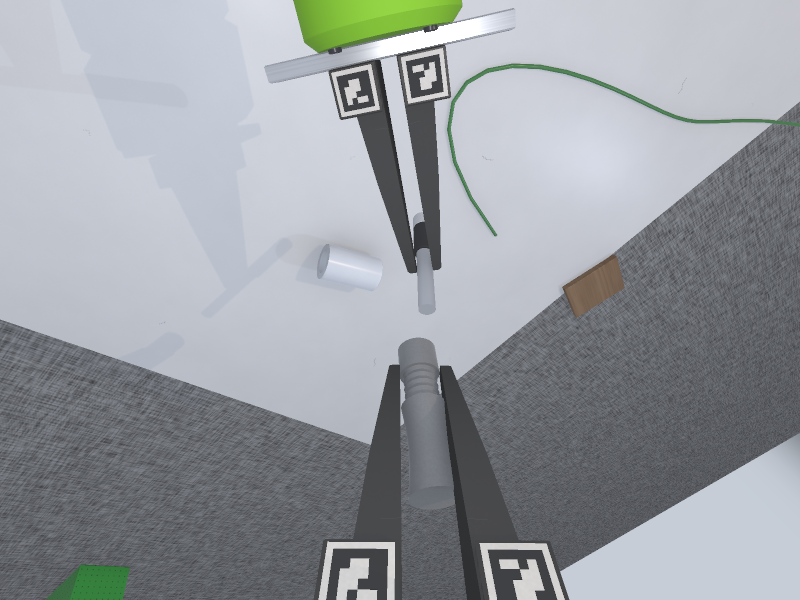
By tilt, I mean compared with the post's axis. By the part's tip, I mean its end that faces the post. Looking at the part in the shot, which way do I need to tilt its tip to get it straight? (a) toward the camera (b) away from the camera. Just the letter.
a
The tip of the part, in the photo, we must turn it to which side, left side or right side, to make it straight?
right
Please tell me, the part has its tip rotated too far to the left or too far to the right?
Too far to the left.
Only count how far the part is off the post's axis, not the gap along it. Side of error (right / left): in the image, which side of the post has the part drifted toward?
Left
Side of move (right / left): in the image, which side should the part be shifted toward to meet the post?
Right
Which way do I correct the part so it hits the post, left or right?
right
